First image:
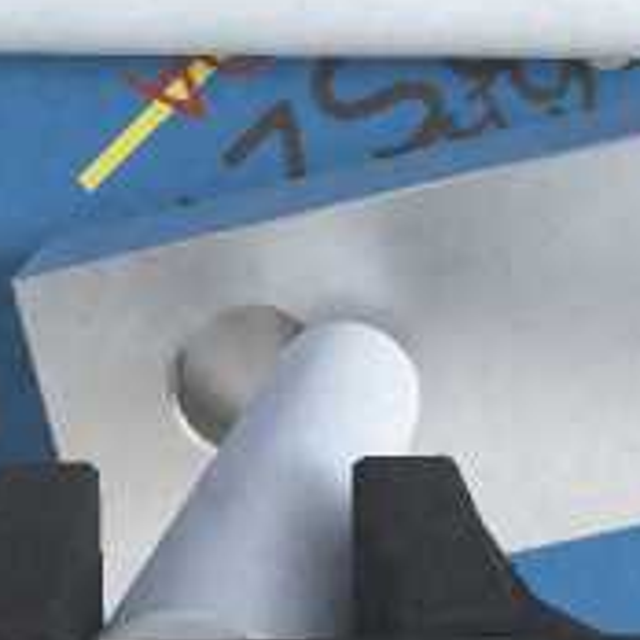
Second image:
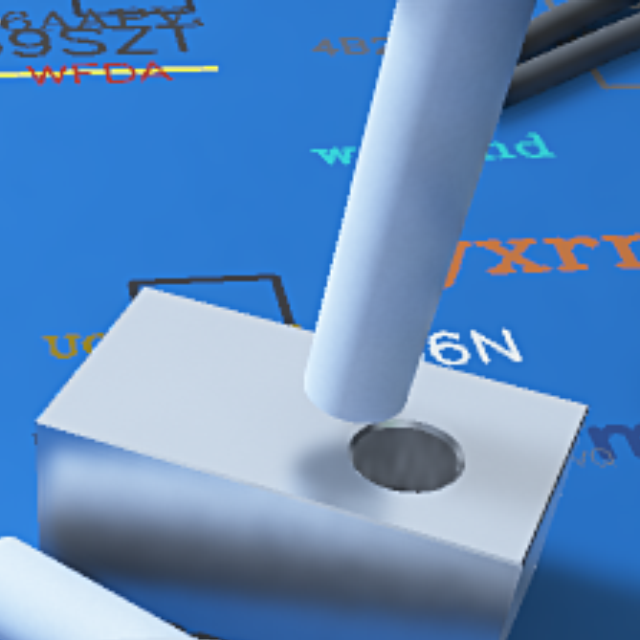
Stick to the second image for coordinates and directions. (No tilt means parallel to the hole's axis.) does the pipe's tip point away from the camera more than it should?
yes
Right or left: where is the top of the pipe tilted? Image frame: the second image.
right
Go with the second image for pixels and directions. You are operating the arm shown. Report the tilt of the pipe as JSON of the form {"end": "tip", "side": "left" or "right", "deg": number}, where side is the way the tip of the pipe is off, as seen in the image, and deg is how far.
{"end": "tip", "side": "left", "deg": 5}
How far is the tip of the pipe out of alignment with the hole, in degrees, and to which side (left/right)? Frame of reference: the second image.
5 degrees, left
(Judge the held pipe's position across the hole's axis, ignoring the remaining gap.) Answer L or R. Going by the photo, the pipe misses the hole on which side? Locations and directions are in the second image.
L
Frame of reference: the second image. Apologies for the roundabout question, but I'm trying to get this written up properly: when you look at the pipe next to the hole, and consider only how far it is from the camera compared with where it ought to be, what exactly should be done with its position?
Move it closer to the camera
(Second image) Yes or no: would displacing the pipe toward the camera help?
Yes
